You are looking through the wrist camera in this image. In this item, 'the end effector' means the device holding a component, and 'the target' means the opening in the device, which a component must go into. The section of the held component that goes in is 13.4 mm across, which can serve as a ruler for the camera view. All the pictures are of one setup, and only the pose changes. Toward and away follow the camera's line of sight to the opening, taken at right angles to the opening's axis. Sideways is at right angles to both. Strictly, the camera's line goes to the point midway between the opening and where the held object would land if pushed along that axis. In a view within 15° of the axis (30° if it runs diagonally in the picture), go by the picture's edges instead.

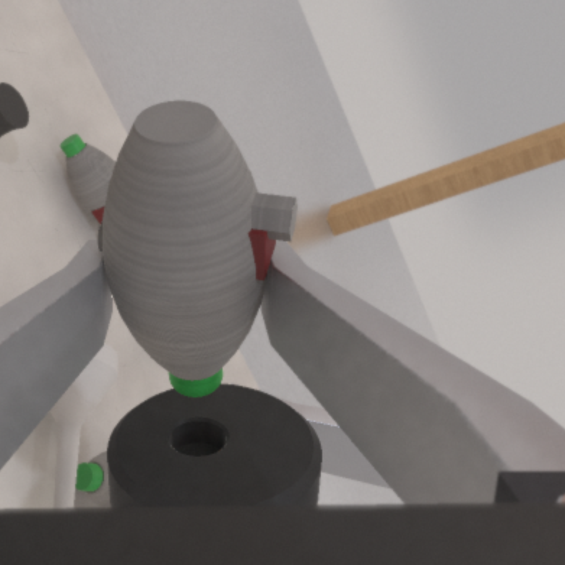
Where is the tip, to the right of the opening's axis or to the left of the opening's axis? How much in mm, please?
0.5 mm left
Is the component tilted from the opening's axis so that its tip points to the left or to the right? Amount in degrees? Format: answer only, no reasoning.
3° right
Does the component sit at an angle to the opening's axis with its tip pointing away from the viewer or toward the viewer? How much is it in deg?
16° away
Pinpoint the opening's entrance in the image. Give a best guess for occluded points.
(198, 435)
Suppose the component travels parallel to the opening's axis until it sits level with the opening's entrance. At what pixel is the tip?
(196, 422)
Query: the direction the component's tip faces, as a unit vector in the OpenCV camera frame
[0.05, 0.74, 0.67]

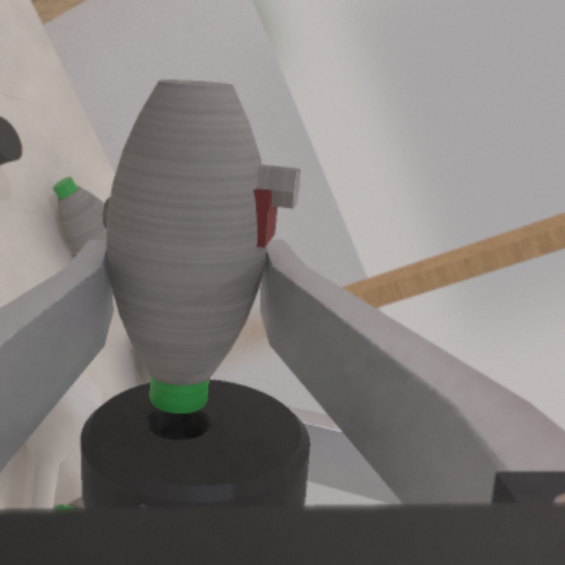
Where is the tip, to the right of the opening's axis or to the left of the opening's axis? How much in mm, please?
0.1 mm left
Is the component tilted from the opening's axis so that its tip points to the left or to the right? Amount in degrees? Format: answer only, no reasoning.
2° left
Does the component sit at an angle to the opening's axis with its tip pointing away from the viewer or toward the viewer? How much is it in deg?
0°
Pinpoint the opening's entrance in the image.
(178, 422)
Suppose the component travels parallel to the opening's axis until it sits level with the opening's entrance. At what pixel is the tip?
(178, 421)
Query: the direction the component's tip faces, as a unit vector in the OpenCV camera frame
[-0.06, 0.95, 0.31]

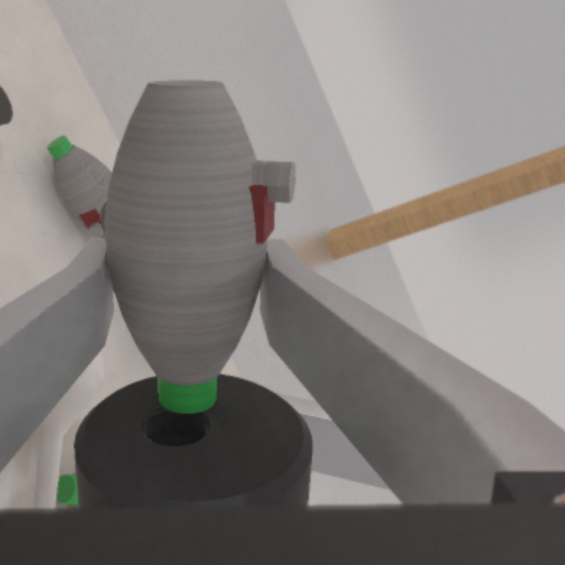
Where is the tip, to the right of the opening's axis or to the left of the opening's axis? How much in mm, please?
2.8 mm right
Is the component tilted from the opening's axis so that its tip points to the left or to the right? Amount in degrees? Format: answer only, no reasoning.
0°
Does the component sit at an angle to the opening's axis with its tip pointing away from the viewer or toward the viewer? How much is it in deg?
5° toward
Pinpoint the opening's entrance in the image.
(175, 425)
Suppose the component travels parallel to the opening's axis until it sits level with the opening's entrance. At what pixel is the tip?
(187, 408)
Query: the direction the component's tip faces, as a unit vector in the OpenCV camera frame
[0.00, 0.95, 0.32]

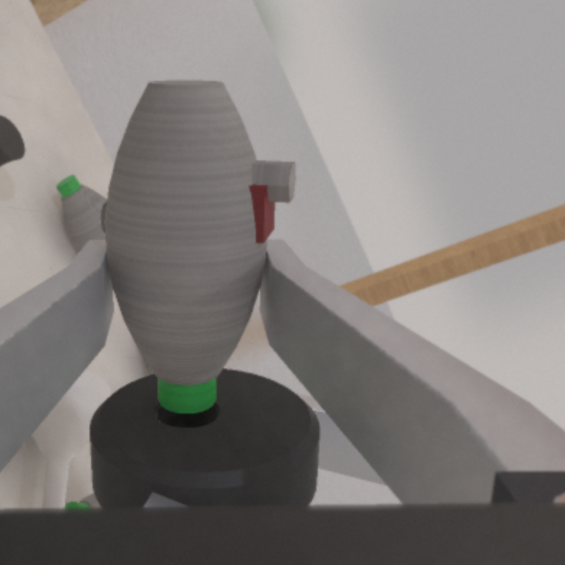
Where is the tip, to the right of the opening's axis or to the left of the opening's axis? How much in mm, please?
0.0 mm
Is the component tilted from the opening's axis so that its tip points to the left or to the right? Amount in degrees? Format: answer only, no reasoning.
0°
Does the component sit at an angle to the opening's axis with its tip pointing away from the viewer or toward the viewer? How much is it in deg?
0°
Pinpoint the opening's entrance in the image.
(187, 411)
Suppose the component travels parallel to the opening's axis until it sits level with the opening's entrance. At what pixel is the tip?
(187, 411)
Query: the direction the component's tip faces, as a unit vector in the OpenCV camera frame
[0.00, 0.95, 0.32]

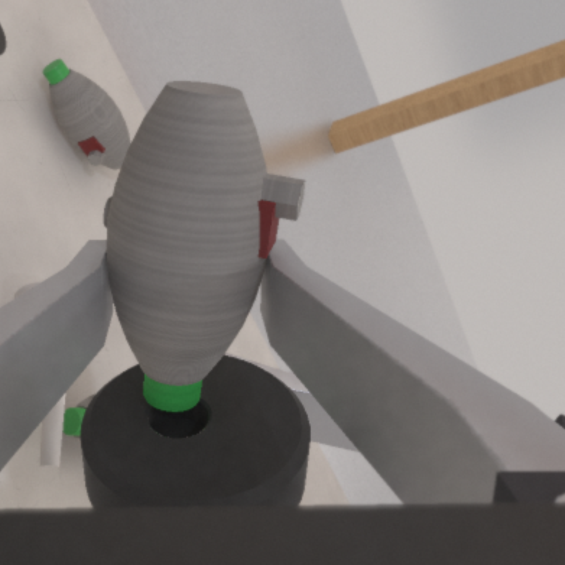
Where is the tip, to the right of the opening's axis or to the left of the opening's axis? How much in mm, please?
1.6 mm left
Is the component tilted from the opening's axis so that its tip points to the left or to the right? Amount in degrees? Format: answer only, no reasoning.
6° left
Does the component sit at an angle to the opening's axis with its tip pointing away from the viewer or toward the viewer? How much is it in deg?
9° toward
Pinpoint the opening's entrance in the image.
(178, 414)
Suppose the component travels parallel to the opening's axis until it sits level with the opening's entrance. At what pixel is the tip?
(171, 403)
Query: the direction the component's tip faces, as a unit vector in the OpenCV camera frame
[-0.11, 0.92, 0.39]

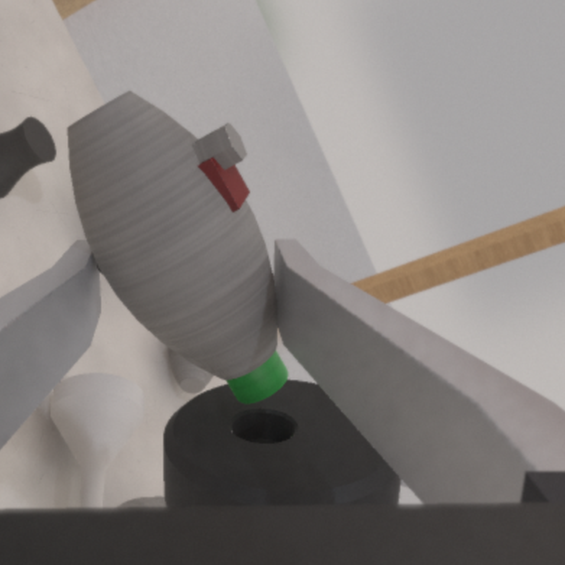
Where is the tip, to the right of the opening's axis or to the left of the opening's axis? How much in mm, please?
0.3 mm left
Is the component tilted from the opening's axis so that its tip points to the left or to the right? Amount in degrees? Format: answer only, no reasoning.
30° right
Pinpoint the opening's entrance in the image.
(263, 425)
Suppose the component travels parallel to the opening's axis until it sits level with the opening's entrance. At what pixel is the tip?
(262, 413)
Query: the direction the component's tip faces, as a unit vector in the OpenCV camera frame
[0.50, 0.84, 0.24]

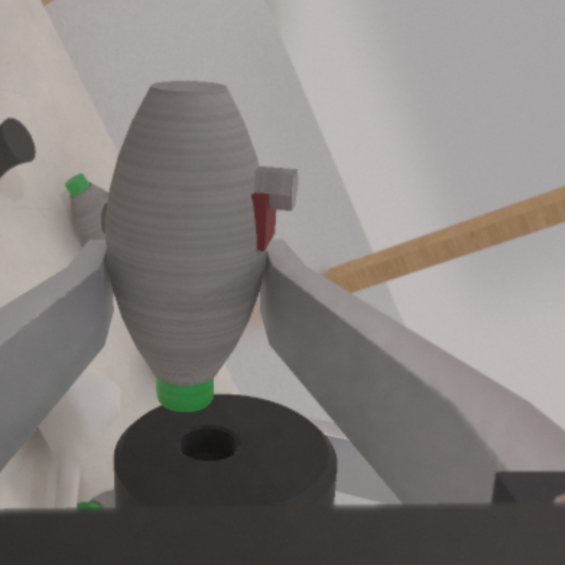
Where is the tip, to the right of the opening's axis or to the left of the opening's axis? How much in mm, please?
5.7 mm left
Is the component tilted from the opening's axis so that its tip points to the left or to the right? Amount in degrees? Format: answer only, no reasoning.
1° left
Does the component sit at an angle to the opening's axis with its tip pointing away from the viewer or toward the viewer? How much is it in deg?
2° away
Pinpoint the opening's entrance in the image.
(208, 442)
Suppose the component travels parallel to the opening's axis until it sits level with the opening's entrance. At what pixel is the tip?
(184, 440)
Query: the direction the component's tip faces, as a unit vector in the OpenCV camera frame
[-0.02, 0.92, 0.38]

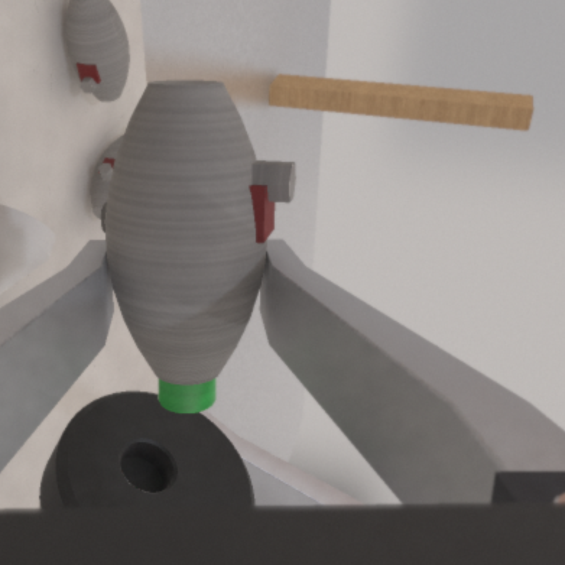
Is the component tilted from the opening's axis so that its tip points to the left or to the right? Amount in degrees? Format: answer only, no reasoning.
30° right
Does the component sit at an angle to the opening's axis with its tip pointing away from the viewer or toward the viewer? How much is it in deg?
12° toward
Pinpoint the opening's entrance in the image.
(148, 465)
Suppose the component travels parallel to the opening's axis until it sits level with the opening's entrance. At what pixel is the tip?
(150, 455)
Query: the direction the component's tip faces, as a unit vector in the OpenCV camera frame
[0.00, 0.95, 0.32]
